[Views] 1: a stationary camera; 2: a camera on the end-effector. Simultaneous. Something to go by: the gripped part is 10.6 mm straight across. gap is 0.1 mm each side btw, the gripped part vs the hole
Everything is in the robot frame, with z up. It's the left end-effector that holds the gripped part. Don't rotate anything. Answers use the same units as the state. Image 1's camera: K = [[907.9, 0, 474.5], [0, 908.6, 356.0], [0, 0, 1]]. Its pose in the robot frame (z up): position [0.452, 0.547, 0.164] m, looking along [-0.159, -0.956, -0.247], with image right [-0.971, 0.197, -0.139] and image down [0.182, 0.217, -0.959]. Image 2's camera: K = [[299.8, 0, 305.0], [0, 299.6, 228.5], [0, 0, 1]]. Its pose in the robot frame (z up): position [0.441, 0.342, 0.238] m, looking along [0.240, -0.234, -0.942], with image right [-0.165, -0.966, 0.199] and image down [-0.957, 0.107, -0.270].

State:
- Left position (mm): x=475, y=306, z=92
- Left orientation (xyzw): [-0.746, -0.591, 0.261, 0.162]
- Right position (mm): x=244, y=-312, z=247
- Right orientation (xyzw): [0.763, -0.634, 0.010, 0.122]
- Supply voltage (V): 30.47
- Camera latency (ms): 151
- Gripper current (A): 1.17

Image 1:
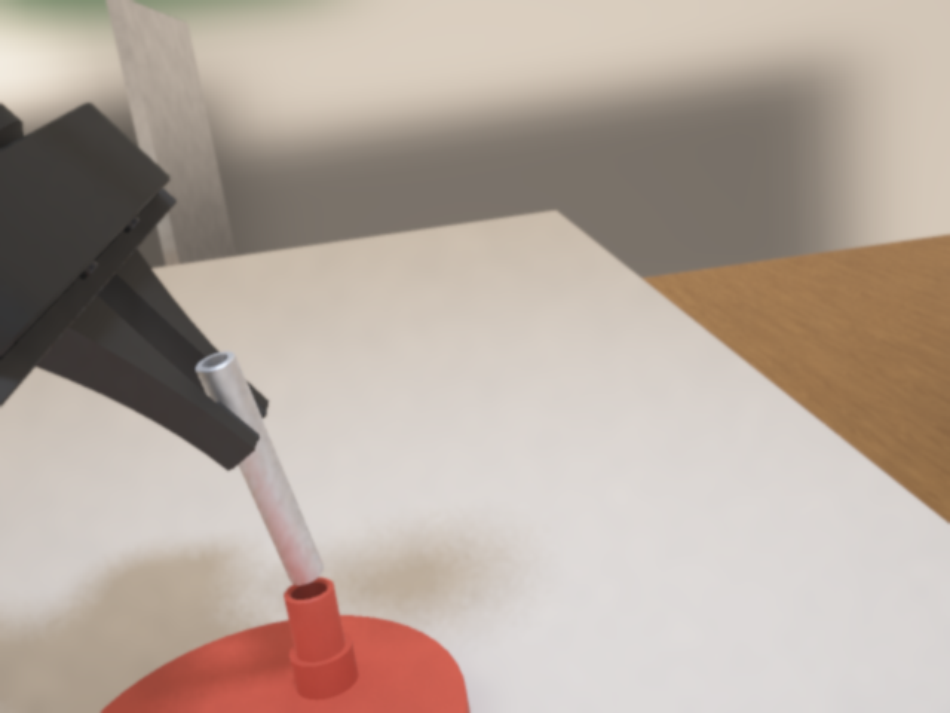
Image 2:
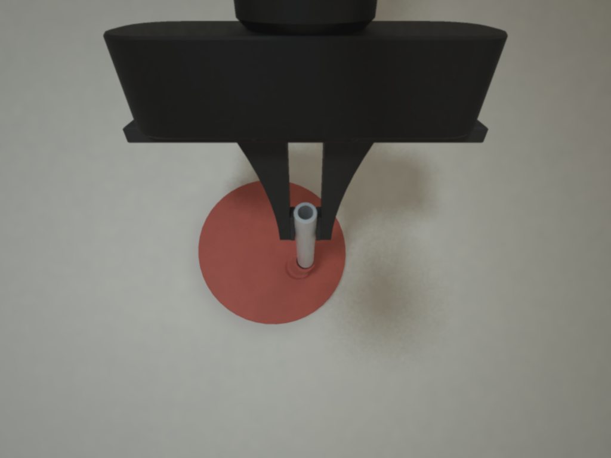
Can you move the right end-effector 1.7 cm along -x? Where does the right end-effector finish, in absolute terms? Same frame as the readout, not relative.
x=227, y=-312, z=247

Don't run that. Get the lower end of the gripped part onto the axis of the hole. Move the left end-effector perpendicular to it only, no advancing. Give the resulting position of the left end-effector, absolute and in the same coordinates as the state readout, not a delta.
x=475, y=305, z=92
